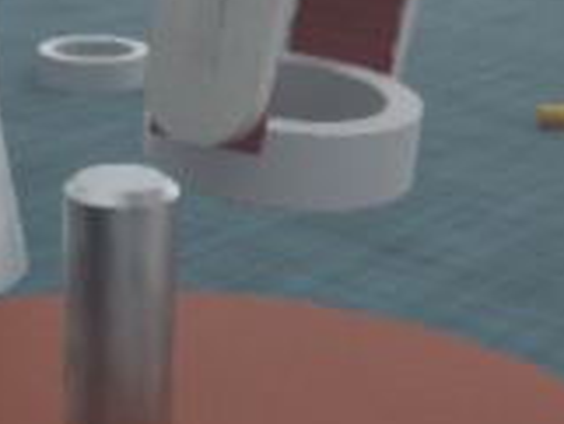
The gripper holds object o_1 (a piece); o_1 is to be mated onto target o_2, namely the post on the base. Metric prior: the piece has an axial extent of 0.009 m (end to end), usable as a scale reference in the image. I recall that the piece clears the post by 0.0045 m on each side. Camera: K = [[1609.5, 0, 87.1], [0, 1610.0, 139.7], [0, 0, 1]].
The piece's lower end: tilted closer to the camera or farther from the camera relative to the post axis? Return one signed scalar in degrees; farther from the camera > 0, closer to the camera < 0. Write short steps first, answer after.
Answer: If it were straight, the piece would be seen about 73° from end-on
It's seen about 71° from end-on
Its back end leans 73 - 71 = 2° closer to the camera, so its lower end points farther from the camera
So: 2

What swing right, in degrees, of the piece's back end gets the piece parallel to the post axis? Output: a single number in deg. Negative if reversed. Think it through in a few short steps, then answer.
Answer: Lower end at [275, 162]
10 mm back along its center line: [286, 80]
If it were straight, that would be at [279, 78]
The difference has a component of 7.0 px right
At about 8.84 px/mm, that's 7.0 / 8.84 = 0.8 mm
Its back end leans asin(0.8 / 10) = 5° that way, so its lower end points left
So: -5

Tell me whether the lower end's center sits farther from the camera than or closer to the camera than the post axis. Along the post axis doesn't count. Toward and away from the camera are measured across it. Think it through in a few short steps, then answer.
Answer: Lower end at [275, 162], post at [121, 177]
Gap along the axis ≈ 5.8 mm
Pushed straight on, it lands at [273, 209]
Its miss has a component of 27.2 px closer to the camera
Scale that way ≈ 2.59 px/mm
Offset = 27.2 / 2.59 = 10.5 mm
So: Closer
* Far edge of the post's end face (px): [124, 164]
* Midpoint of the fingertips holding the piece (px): [266, 147]
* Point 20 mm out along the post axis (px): [124, 18]
